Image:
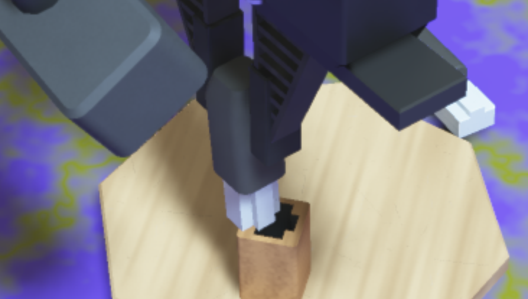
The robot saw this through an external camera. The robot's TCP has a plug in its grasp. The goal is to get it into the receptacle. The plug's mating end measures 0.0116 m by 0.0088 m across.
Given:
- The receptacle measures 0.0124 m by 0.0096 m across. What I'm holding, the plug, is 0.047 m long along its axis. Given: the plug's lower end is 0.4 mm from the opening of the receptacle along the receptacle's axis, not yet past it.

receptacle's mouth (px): (273, 219)
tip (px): (253, 214)
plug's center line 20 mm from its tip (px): (248, 156)
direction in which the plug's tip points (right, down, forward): [0.14, 0.77, 0.62]
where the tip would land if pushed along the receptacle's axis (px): (253, 215)
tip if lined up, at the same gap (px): (273, 218)
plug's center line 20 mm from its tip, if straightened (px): (251, 156)
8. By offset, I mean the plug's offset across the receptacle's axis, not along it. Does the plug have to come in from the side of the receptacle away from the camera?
Yes
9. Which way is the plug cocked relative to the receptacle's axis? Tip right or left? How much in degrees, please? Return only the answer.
2° right
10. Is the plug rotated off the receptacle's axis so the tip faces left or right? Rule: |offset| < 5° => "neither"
neither
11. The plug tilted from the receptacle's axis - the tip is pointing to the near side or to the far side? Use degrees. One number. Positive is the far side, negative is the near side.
-1
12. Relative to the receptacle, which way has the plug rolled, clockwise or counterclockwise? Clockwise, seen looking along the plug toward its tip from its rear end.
clockwise
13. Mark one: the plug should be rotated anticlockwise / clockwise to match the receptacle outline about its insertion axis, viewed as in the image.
anticlockwise
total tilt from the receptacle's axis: 2°
